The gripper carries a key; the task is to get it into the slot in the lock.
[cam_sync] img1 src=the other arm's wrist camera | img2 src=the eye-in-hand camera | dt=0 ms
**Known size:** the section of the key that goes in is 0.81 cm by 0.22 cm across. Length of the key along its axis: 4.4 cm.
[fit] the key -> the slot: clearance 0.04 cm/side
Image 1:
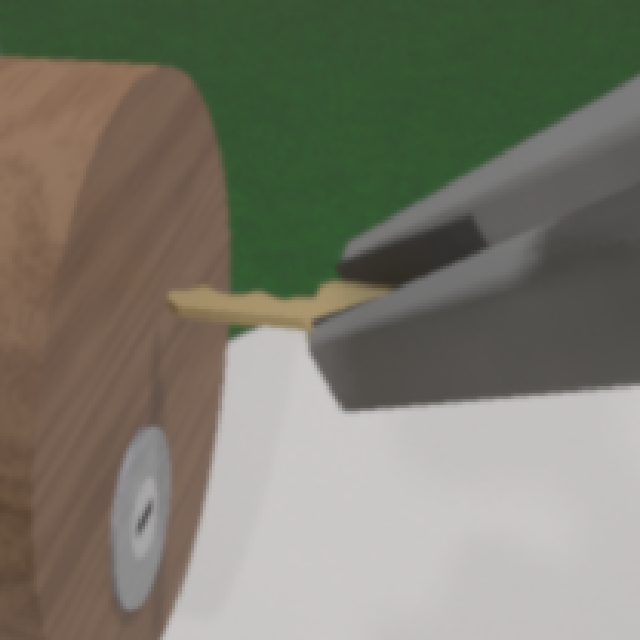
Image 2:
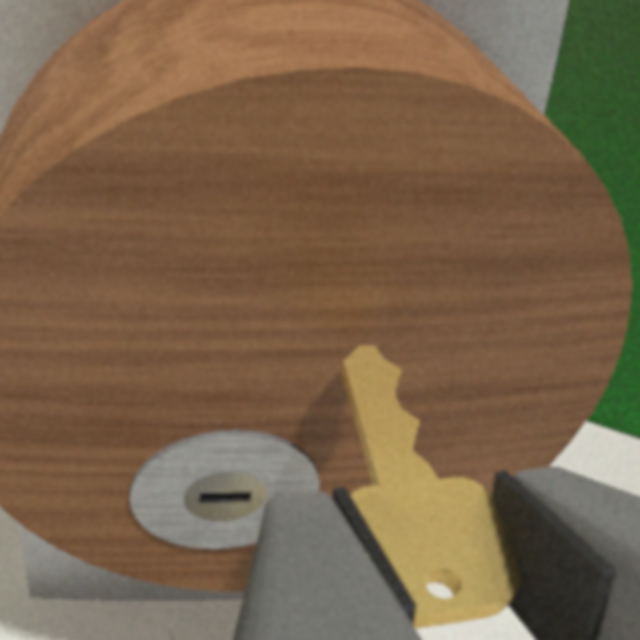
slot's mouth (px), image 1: (144, 517)
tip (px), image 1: (169, 298)
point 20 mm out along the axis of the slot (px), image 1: (254, 533)
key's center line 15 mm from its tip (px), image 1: (251, 307)
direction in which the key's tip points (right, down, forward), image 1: [-0.95, -0.08, 0.29]
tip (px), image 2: (365, 351)
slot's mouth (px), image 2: (225, 497)
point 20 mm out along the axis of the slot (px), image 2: (235, 596)
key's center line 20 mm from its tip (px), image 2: (399, 455)
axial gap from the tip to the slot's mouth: 1.2 mm
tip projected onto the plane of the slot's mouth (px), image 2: (363, 345)
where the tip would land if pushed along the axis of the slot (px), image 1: (162, 298)

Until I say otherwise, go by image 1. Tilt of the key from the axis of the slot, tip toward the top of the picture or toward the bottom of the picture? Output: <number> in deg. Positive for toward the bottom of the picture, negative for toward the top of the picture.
0

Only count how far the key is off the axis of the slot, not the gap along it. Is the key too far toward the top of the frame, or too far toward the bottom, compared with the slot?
Too far toward the top

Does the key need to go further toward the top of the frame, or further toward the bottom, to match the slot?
Further toward the bottom
